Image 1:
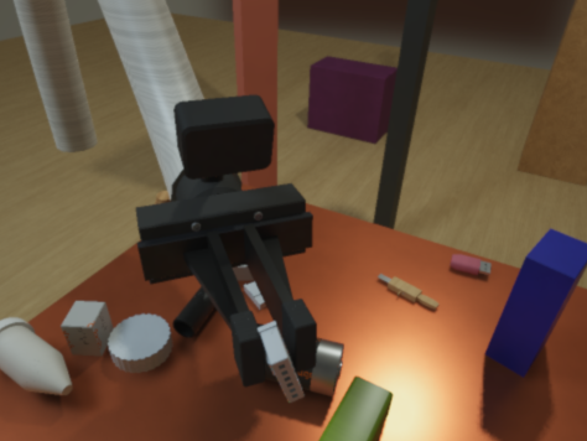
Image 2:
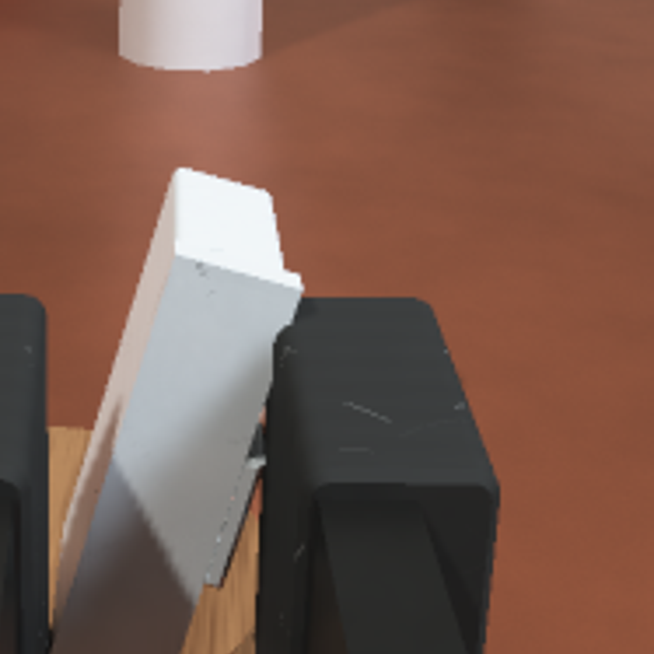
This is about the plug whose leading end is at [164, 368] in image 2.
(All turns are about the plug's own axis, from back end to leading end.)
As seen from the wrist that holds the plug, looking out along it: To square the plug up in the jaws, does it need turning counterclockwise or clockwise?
Counterclockwise
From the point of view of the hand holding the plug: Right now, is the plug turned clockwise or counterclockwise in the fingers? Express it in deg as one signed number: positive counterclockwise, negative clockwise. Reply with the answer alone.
-15
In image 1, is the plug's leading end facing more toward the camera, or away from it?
Toward
